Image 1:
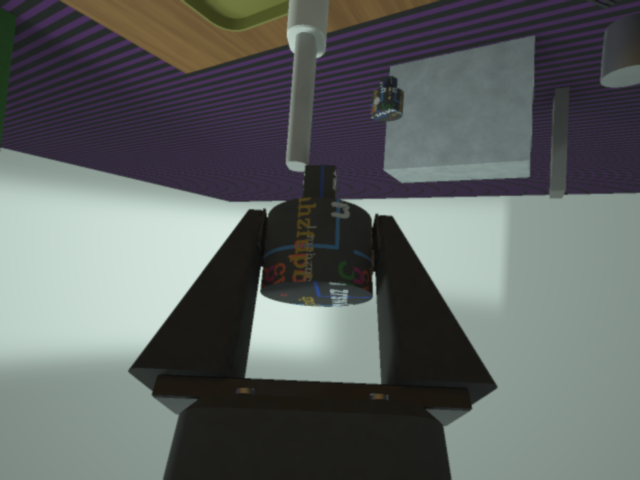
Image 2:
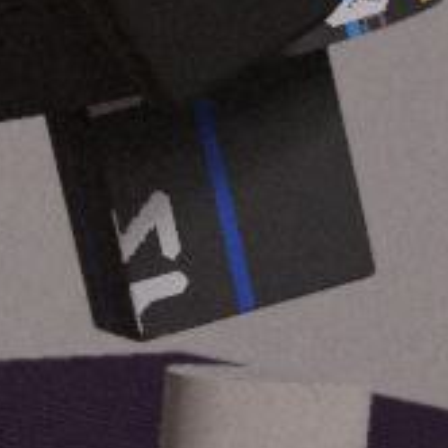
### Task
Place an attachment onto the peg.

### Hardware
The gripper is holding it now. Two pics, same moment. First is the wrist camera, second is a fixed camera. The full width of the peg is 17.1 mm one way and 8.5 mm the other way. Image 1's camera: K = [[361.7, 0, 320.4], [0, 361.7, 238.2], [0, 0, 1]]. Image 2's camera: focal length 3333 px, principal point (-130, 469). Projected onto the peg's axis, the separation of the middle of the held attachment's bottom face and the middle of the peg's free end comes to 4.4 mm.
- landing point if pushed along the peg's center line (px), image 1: (322, 168)
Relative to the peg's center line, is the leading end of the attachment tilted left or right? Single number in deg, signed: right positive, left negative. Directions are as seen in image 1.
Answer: -1
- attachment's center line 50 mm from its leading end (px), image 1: (316, 292)
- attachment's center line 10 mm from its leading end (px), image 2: (207, 186)
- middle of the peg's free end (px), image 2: (269, 374)
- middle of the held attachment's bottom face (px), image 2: (234, 302)
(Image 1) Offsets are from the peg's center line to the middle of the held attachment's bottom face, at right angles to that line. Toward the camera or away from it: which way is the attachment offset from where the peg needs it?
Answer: Toward
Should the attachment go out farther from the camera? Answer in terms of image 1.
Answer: Yes
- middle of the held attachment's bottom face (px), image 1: (321, 178)
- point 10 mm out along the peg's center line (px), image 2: (280, 250)
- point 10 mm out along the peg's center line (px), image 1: (295, 189)
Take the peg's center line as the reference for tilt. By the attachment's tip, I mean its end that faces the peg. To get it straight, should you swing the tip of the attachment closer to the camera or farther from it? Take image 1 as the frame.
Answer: closer
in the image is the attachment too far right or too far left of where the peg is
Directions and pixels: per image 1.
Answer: too far right
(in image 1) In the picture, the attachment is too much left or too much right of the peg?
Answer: Too much right
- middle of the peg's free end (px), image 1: (297, 166)
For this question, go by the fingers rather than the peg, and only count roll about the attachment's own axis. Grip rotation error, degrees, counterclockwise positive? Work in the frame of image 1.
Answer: +5°
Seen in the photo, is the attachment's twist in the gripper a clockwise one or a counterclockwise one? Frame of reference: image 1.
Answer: It's a counterclockwise twist.
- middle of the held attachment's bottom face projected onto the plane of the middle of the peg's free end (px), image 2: (229, 354)
